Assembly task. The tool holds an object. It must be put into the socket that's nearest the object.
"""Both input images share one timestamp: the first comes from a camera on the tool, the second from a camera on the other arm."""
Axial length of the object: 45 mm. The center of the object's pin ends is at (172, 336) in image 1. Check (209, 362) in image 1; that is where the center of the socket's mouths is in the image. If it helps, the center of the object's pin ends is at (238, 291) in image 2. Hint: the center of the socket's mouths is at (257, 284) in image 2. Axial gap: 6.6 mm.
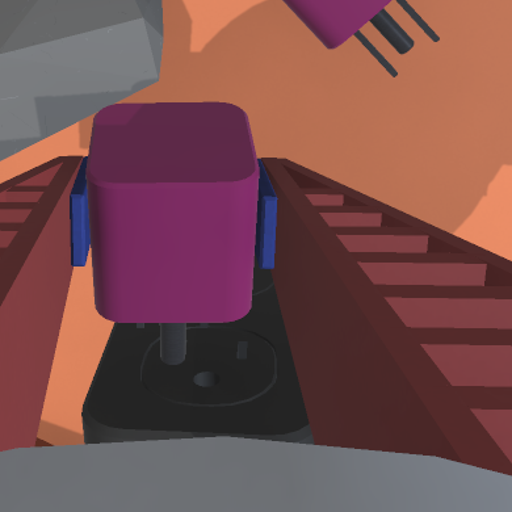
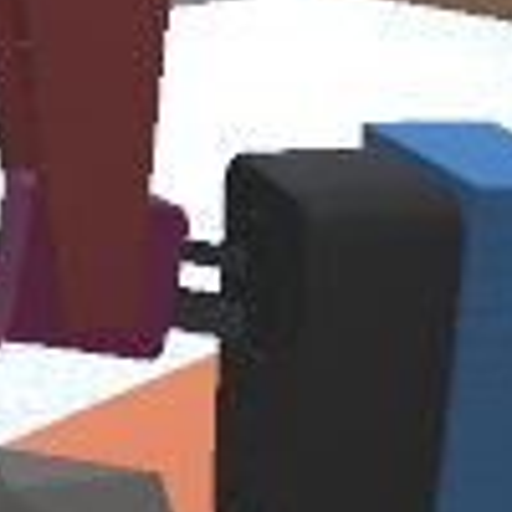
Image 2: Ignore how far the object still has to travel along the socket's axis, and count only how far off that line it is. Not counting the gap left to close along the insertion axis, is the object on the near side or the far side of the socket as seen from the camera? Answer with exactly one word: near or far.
near

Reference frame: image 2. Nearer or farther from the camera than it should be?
nearer

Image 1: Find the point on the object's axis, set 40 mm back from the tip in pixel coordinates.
(171, 162)

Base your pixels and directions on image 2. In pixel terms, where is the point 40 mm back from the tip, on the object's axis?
(31, 257)

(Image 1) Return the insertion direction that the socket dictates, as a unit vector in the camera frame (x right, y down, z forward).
[0.07, 0.96, 0.28]

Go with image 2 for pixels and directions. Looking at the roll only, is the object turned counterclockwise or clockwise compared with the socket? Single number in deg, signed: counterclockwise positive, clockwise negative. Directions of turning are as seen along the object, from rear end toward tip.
8

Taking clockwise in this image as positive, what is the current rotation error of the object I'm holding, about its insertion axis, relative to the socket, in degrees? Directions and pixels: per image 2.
-8°

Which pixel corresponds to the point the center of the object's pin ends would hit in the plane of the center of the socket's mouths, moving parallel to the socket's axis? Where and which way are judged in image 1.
(174, 365)

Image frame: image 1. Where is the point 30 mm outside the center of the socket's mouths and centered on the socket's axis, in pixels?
(202, 223)

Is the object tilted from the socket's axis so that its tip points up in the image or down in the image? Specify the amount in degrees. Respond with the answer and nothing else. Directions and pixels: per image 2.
down, 14°

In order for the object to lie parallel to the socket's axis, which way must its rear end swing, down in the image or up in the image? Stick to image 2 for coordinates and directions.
down

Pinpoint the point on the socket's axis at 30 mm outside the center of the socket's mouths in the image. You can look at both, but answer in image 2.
(108, 296)

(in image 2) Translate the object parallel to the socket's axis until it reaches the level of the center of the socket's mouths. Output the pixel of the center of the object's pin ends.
(271, 288)

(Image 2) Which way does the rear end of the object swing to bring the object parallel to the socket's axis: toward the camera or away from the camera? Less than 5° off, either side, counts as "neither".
neither

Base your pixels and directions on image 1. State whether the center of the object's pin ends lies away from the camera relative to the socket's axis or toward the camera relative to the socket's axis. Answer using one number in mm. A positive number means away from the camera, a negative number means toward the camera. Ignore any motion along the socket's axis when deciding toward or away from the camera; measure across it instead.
-0.6

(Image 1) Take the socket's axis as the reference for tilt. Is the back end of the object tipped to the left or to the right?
right

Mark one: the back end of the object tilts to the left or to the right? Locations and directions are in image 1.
right

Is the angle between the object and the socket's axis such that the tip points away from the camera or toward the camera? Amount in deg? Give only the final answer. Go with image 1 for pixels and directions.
away, 13°
